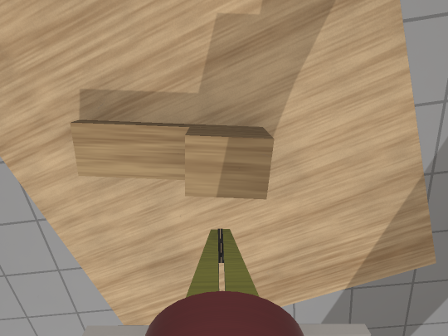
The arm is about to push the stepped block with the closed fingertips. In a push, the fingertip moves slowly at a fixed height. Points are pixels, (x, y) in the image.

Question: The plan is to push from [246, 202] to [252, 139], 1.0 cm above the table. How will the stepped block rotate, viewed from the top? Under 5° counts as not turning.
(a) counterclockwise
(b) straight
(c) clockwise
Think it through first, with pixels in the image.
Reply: In the image, it goes mostly up.
The center of mass is at [193, 156].
The push's line passes right of the center of mass.
Pushing up, right of the center of mass, turns it counterclockwise.
Answer: a
